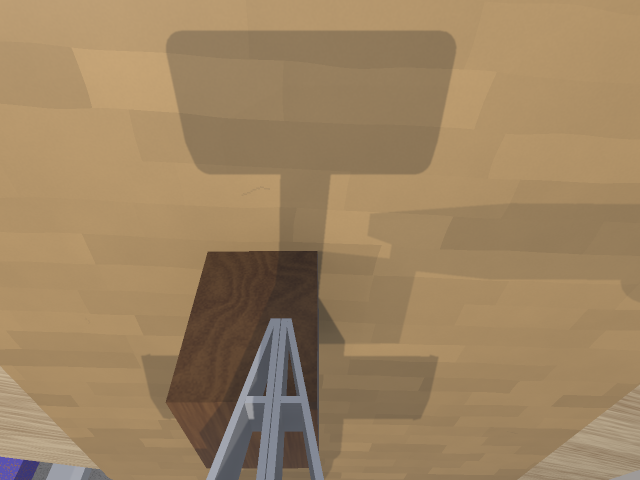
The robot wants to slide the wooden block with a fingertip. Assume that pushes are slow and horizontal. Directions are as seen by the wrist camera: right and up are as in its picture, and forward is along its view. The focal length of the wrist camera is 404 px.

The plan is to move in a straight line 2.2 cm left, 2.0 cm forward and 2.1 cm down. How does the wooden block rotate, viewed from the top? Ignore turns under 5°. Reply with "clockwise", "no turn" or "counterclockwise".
counterclockwise
